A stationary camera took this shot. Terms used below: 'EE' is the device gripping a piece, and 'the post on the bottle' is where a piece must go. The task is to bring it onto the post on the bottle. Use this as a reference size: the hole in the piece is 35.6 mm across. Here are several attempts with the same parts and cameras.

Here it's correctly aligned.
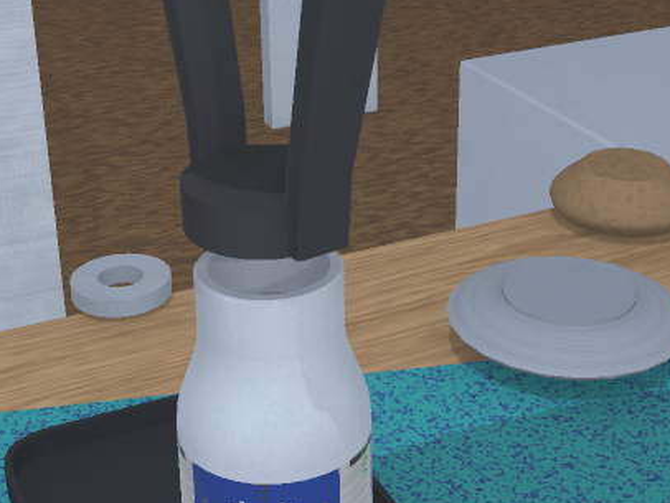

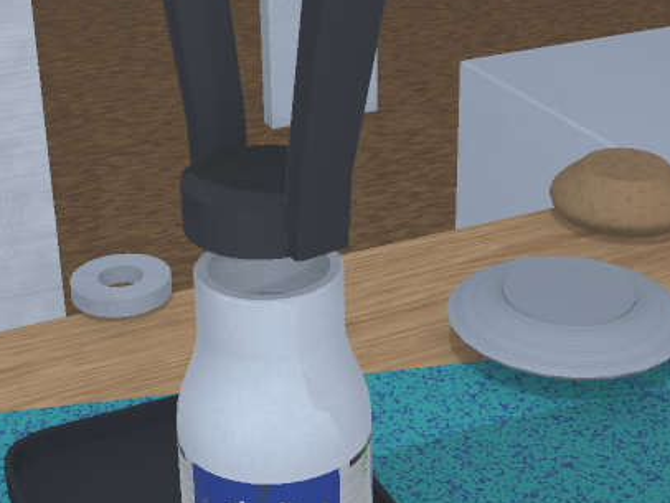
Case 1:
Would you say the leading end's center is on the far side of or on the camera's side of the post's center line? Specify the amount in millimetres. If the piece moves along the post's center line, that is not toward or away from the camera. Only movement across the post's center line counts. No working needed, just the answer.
0.0 mm
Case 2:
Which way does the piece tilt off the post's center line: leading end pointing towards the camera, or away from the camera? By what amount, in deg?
0°
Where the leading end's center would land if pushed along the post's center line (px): (268, 264)
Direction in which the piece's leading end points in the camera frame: [0.01, 0.92, 0.39]

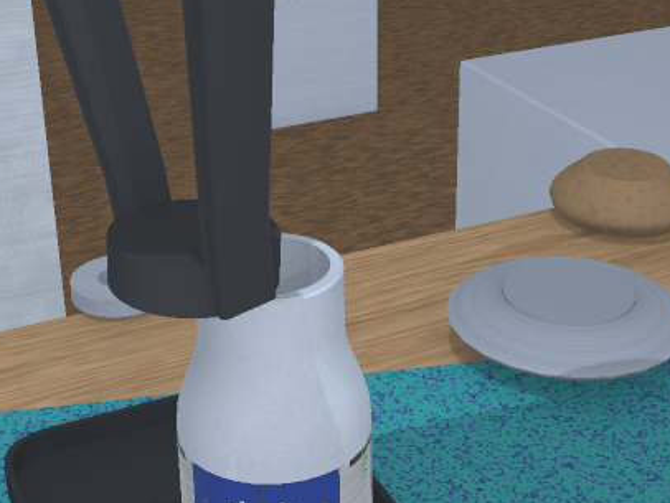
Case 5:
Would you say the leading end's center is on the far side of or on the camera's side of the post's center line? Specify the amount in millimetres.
7.6 mm to the camera's side
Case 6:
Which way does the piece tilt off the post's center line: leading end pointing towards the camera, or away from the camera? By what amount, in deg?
2° towards
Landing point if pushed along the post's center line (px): (194, 284)
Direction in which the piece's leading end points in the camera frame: [-0.05, 0.93, 0.35]

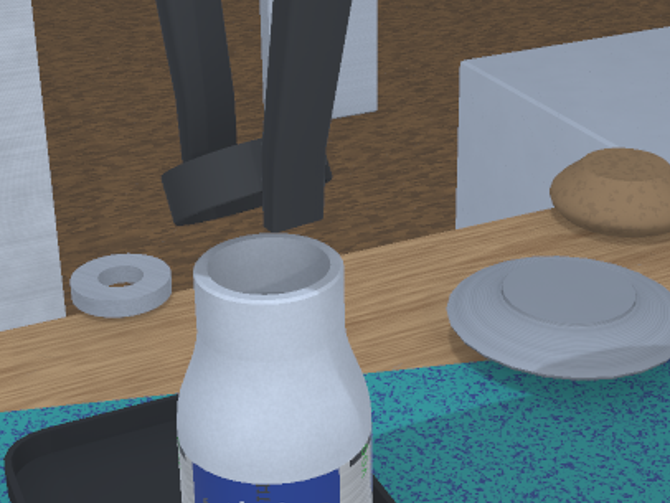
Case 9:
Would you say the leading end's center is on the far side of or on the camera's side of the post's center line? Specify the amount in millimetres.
6.5 mm to the far side
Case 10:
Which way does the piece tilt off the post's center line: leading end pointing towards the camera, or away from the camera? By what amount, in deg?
30° towards
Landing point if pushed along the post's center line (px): (256, 252)
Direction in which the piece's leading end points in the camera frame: [0.29, 0.95, -0.09]

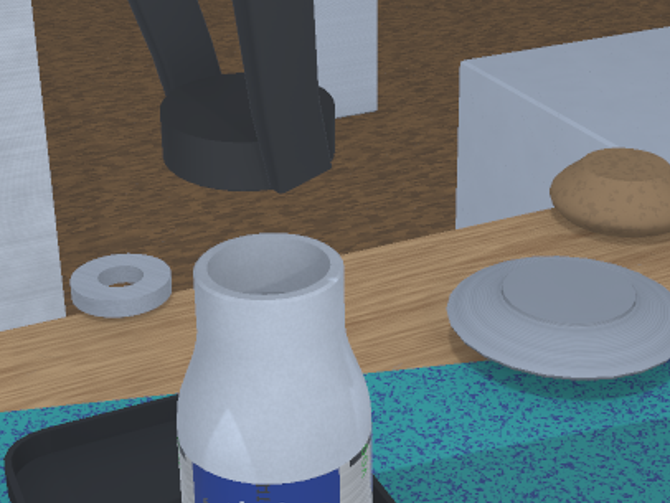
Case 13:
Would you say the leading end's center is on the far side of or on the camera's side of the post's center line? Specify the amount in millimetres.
0.7 mm to the far side
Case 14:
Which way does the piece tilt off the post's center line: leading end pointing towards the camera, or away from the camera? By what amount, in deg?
3° away
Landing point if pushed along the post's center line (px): (254, 264)
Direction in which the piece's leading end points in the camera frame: [-0.01, 0.90, 0.44]

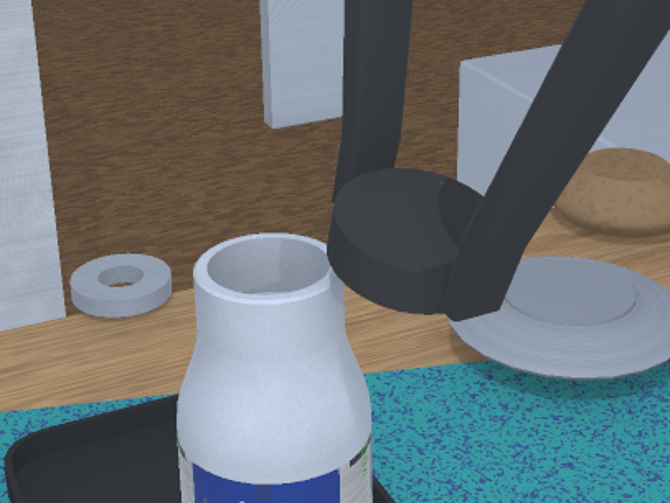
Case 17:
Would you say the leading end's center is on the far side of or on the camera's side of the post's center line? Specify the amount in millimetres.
7.3 mm to the camera's side
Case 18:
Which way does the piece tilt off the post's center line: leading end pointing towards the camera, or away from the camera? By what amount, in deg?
11° away
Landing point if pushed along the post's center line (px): (410, 277)
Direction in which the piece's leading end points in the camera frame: [-0.15, 0.82, 0.56]

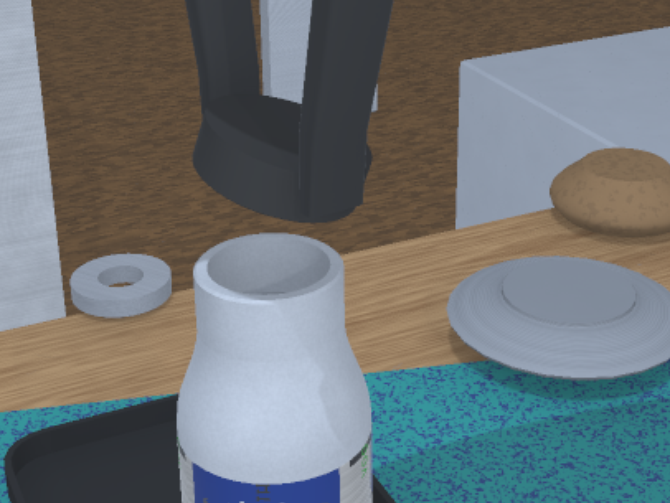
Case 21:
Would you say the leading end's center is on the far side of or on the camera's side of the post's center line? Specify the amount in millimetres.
1.9 mm to the camera's side
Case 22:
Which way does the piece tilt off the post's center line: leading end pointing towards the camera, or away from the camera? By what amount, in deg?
3° away
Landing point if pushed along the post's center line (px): (278, 268)
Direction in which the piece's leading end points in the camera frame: [-0.30, 0.87, 0.39]

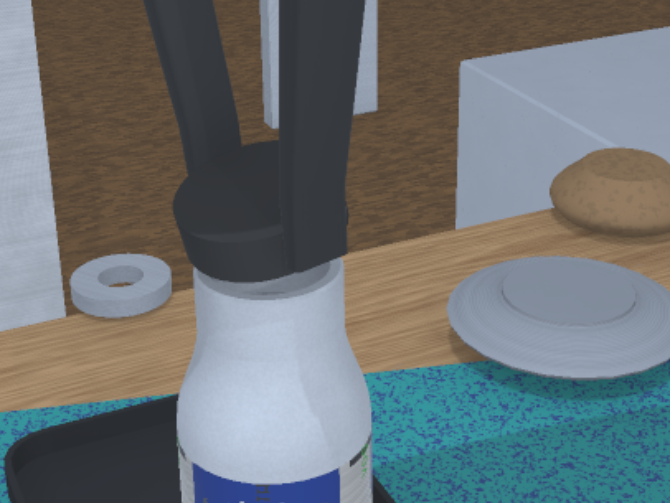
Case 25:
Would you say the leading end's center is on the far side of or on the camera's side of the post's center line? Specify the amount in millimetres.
0.1 mm to the far side
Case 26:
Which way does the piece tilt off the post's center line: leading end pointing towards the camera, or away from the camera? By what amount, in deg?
11° away
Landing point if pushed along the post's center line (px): (268, 264)
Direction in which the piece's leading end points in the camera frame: [0.18, 0.81, 0.56]
